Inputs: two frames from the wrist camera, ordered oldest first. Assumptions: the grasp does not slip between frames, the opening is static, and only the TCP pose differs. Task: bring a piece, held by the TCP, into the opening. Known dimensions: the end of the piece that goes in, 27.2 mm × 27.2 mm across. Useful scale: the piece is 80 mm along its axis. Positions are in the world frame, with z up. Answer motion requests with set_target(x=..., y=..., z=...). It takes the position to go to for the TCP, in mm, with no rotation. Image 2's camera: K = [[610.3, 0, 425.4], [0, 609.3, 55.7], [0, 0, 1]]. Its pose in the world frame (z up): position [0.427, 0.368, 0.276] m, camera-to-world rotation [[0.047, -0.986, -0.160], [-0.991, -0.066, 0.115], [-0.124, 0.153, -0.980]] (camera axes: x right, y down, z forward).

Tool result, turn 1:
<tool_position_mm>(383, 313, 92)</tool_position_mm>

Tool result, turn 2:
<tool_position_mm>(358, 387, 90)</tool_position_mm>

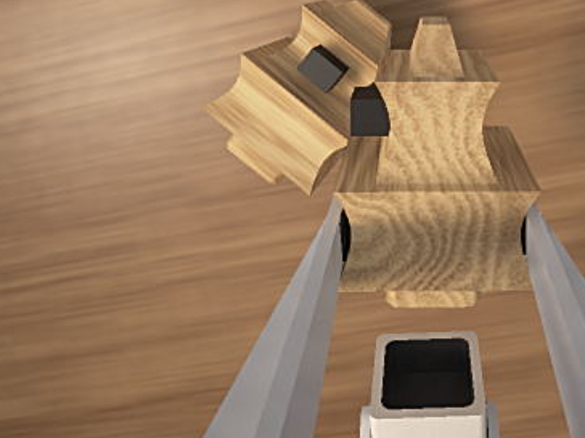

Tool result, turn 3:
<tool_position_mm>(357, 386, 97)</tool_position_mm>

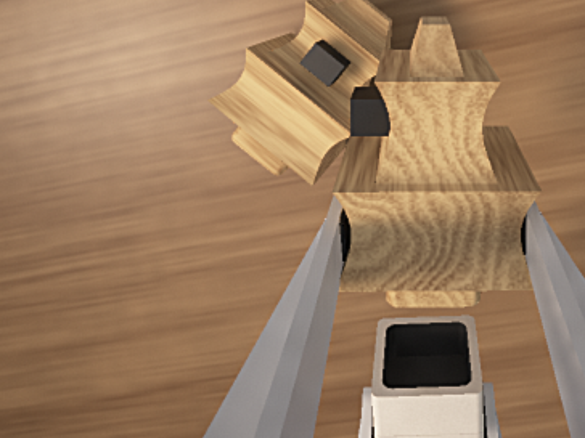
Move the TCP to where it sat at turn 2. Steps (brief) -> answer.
Now at (357, 386, 97)
Move by (1, 1, -7)
x: 357 + 1 = 358
y: 386 + 1 = 387
z: 97 - 7 = 90
Final answer: set_target(x=358, y=387, z=90)

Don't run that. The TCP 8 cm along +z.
set_target(x=357, y=386, z=177)
